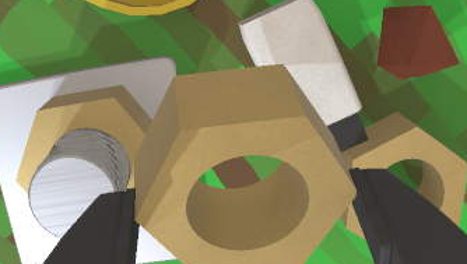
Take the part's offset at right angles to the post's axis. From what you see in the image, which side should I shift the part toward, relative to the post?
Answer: The left
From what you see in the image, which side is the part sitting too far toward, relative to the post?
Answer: The right
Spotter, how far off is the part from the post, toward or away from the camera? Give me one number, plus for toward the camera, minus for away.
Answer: +25.4 mm
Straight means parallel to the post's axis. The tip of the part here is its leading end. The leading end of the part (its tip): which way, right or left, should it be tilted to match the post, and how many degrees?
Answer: Right, 9°
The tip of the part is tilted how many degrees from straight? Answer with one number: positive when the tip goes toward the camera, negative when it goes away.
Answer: +17°
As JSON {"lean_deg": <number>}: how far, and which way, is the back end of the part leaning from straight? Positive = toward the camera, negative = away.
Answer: {"lean_deg": -17}
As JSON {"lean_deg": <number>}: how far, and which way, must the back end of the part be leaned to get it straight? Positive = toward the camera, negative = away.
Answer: {"lean_deg": 17}
